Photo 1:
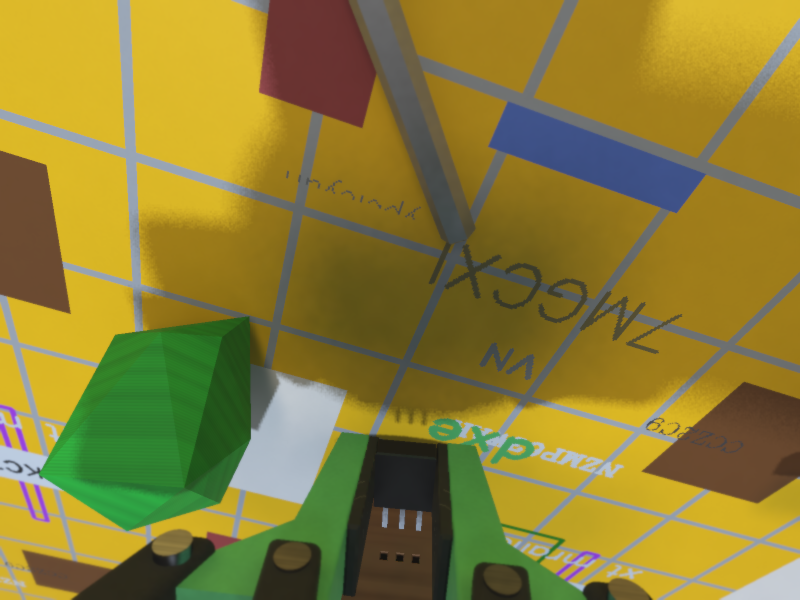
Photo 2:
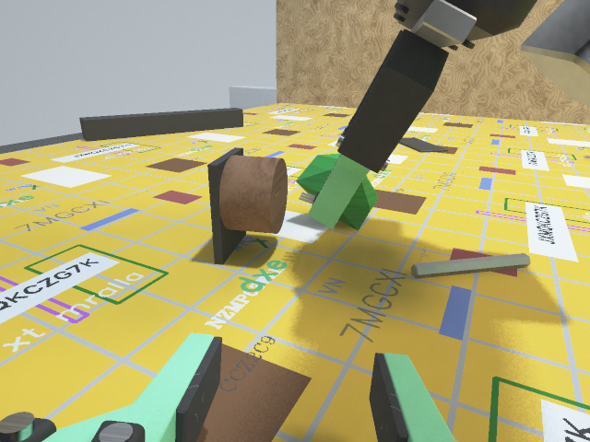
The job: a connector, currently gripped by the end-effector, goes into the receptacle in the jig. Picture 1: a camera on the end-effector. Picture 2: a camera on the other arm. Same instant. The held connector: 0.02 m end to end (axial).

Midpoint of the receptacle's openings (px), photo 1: (399, 557)
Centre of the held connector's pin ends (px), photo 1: (401, 526)
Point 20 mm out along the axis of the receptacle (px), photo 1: (402, 509)
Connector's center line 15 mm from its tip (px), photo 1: (405, 468)
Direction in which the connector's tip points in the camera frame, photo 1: [-0.05, 0.94, 0.35]
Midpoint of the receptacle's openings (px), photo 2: (278, 190)
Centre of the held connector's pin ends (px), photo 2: (300, 195)
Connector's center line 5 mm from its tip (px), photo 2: (310, 199)
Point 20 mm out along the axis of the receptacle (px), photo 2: (321, 193)
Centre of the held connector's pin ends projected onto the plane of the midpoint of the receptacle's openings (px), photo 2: (278, 193)
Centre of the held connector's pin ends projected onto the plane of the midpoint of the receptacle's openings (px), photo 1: (400, 550)
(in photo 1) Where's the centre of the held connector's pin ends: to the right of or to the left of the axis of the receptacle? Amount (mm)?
0 mm
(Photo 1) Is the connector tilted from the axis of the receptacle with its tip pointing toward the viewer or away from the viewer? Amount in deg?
Toward, 16°
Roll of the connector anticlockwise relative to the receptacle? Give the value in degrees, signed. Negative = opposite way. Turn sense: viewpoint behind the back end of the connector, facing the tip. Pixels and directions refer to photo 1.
0
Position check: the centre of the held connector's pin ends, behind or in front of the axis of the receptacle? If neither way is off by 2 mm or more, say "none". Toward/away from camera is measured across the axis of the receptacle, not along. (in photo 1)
none
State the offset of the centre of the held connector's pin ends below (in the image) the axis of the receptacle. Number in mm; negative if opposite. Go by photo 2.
1
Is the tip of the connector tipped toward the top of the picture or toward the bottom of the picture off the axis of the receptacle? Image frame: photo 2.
Up
